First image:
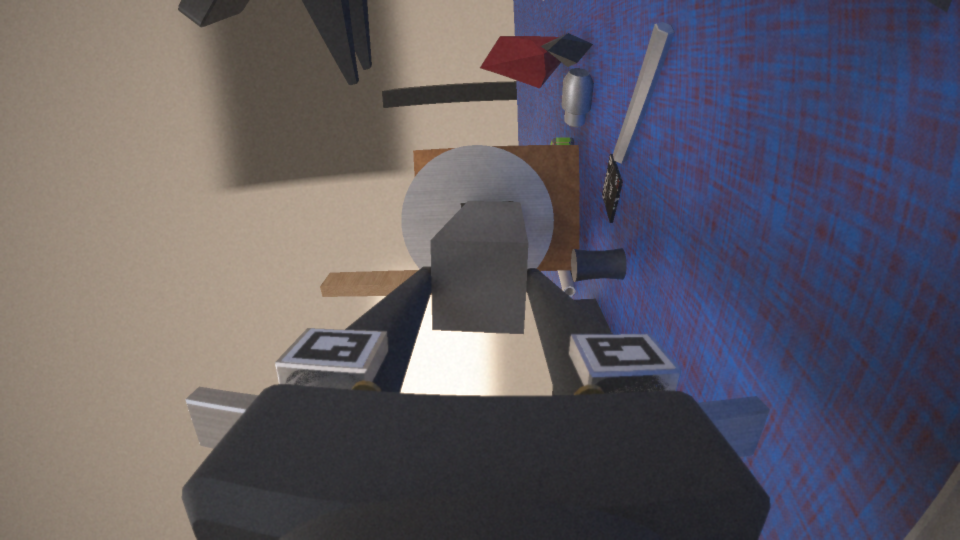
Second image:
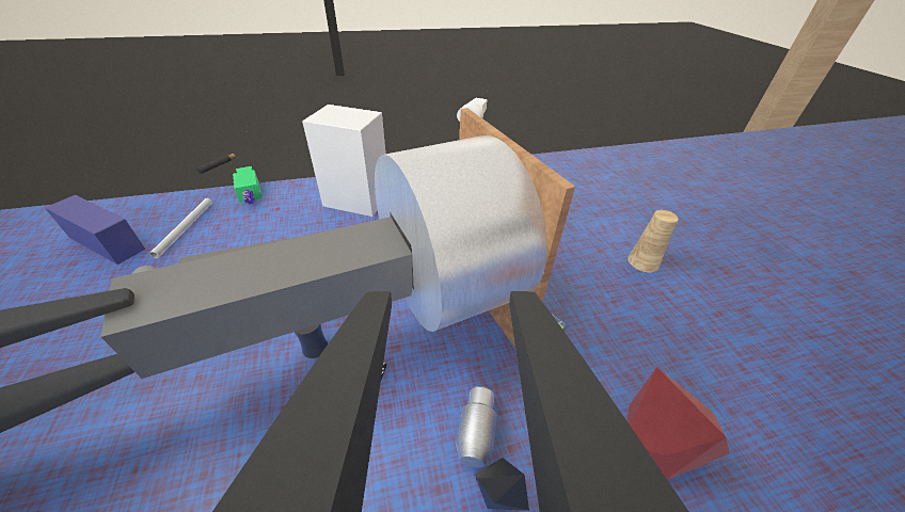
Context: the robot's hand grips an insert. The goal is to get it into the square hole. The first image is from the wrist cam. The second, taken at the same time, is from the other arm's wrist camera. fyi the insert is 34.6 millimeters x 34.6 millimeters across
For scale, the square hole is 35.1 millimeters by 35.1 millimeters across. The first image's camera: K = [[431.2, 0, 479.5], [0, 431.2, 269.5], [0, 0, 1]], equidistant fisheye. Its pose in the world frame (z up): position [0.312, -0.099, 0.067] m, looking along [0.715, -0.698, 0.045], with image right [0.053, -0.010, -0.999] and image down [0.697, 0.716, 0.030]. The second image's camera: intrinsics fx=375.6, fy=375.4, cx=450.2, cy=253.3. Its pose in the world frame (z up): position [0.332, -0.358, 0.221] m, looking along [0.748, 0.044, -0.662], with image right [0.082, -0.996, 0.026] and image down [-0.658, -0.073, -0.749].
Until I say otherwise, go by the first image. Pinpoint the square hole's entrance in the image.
(488, 227)
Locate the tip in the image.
(493, 227)
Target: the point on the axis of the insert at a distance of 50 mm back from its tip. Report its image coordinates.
(489, 241)
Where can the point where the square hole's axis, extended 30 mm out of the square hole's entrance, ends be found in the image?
(487, 236)
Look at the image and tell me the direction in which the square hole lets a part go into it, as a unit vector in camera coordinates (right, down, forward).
[0.04, -0.26, 0.97]
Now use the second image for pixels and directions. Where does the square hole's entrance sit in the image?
(401, 250)
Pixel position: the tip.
(401, 256)
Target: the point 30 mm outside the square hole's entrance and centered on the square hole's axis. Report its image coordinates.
(352, 265)
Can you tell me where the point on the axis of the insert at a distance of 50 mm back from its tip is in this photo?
(315, 279)
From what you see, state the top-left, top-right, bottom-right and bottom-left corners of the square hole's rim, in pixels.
(389, 211), (411, 245), (414, 290), (394, 255)
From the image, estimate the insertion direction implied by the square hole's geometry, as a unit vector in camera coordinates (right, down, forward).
[0.90, -0.27, 0.35]
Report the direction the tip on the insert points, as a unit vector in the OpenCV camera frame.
[0.90, -0.25, 0.37]
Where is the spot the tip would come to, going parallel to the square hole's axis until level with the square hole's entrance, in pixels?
(402, 256)
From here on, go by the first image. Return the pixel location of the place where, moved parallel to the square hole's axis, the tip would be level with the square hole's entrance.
(493, 227)
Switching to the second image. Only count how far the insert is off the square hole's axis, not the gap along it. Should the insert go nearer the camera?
Yes
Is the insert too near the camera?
No
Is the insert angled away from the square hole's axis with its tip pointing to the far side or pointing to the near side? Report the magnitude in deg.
Far side, 1°
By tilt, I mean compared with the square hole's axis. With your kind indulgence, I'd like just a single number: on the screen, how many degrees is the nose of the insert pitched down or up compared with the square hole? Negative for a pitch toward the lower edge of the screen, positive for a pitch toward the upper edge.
-2°
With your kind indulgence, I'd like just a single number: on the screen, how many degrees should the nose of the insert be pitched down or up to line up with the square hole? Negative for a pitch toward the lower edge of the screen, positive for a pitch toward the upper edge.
+2°
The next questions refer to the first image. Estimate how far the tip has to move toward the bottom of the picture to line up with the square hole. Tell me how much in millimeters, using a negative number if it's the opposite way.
1
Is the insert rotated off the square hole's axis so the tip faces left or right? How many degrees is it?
Right, 2°
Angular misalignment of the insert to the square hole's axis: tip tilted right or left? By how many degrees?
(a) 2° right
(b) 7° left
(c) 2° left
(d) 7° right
a
